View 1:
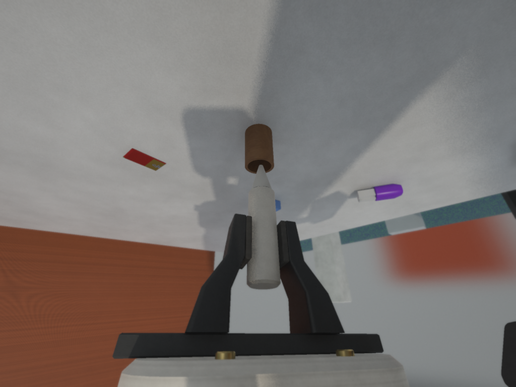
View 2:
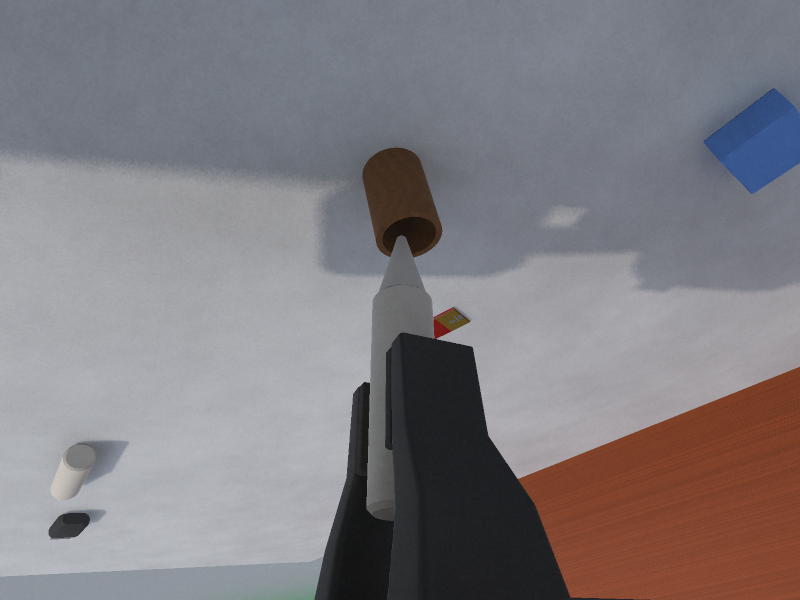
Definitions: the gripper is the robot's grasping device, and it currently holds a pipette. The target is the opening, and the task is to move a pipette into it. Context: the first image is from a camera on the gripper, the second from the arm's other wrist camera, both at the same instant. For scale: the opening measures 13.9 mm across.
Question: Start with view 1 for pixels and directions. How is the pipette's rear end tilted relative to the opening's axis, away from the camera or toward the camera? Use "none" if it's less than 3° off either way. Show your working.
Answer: If it were straight, the pipette would be seen about 57° from end-on
It's seen about 47° from end-on
Its rear end leans 57 - 47 = 10° toward the camera, so its leading end points away from the camera
Answer: toward
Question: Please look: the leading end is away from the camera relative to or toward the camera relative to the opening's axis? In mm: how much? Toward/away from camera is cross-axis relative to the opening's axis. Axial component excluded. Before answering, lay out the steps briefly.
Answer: View 1: leading end at (260, 166), opening at (259, 166)
View 2: leading end at (401, 238), opening at (409, 236)
Let g be the gap along the axis, d the offset away from view 1's camera, and s the offset to the right in view 1
s ≈ 0.9 mm
In view 1 it looks -0.2 mm out along the axis: 0.84 g + 0.54 d = -0.2
In view 2 it looks -2.0 mm across the axis (right is positive): 0.97 d + 0.26 s = -2.0
Solving: g = 1.2 mm, d = -2.3 mm
Answer: toward, 2.3 mm
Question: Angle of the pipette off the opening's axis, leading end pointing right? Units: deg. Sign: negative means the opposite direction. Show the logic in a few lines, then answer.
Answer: Leading end at (260, 166)
50 mm back along its center line: (262, 251)
If it were straight, that would be at (263, 256)
The difference has a component of 0.9 px left
At about 2.21 px/mm, that's 0.9 / 2.21 = 0.4 mm
Its rear end leans asin(0.4 / 50) = 0° that way
Answer: 0
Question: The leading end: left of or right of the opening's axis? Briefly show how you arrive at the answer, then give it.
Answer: Leading end at (260, 166), opening at (259, 166)
Gap along the axis ≈ 1.3 mm
Pushed straight in, it lands at (260, 164)
Its miss has a component of 1.5 px right
Scale that way ≈ 1.73 px/mm
Offset = 1.5 / 1.73 = 0.9 mm
Answer: right
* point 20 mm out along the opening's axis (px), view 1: (260, 197)
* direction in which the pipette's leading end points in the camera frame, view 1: [-0.01, -0.81, 0.58]
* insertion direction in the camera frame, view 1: [-0.02, -0.90, 0.43]
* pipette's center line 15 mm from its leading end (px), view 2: (402, 286)
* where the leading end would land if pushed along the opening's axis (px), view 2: (400, 235)
